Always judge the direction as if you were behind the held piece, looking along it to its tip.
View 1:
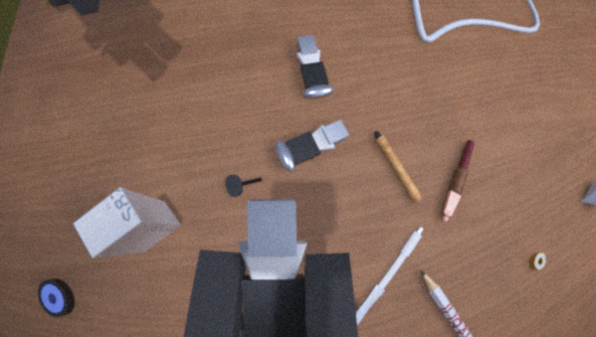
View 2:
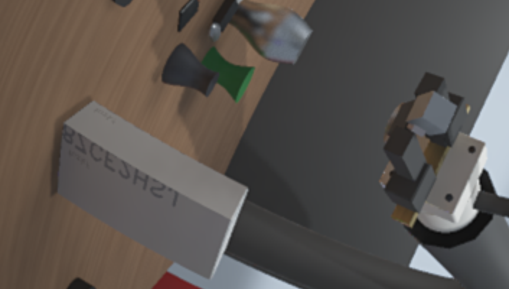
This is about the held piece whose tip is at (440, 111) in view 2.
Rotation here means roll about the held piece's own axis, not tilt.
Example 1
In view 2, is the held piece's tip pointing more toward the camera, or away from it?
toward
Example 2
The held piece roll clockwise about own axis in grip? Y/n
yes
